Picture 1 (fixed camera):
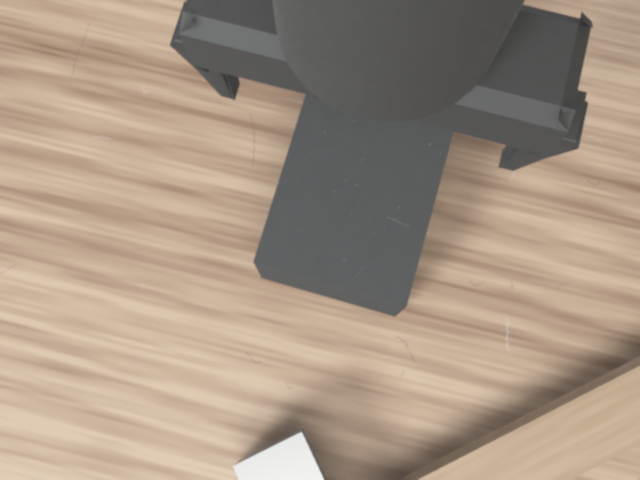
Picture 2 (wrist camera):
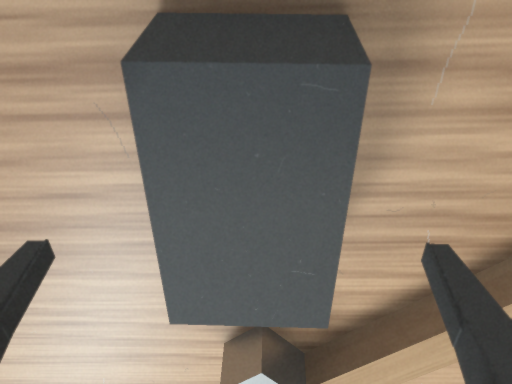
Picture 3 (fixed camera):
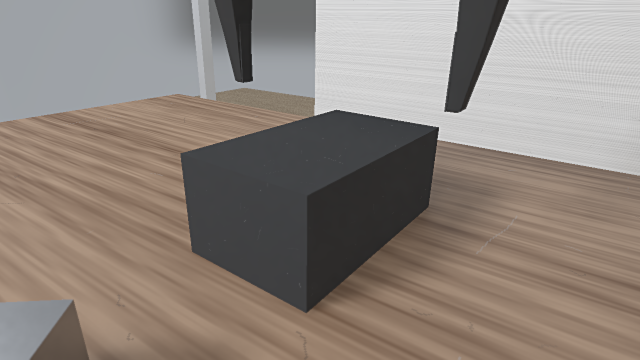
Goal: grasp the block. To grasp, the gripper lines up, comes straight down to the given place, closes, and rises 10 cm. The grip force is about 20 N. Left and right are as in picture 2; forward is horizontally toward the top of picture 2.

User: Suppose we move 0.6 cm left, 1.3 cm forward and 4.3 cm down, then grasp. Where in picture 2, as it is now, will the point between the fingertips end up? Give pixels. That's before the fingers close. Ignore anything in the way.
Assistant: (224, 132)

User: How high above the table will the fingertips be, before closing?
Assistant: 2.0 cm

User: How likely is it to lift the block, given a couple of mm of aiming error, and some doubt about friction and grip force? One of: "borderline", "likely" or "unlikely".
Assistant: likely
